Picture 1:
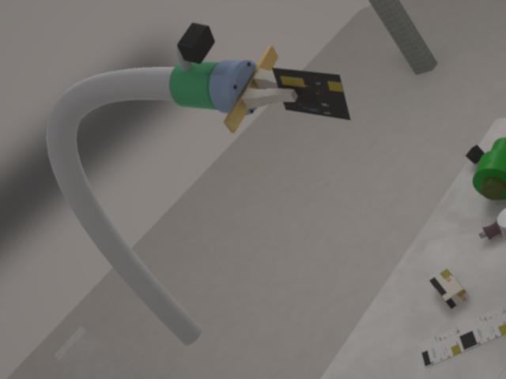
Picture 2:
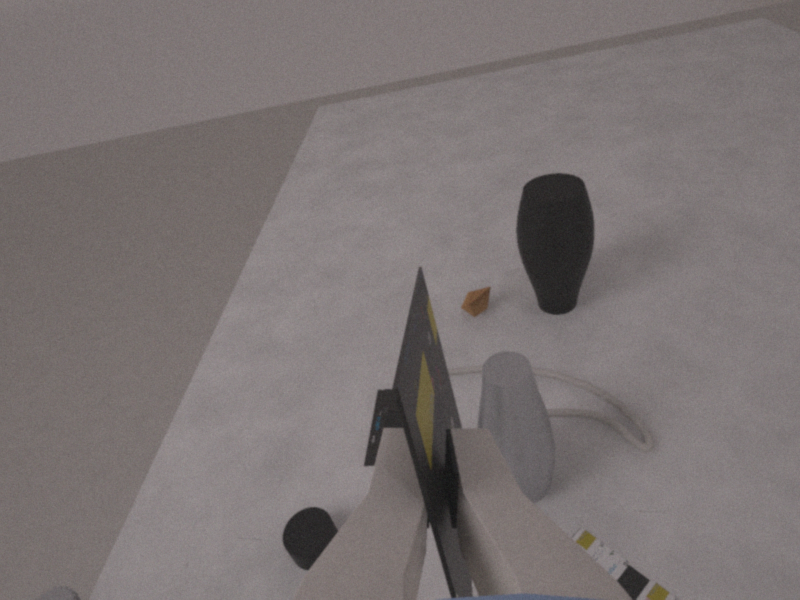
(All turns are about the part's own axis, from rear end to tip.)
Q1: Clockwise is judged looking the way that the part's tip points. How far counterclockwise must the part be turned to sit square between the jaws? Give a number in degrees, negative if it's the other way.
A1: -15

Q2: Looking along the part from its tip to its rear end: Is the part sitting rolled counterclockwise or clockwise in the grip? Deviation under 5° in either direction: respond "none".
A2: clockwise

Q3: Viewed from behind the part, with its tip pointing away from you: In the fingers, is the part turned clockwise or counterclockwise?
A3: counterclockwise
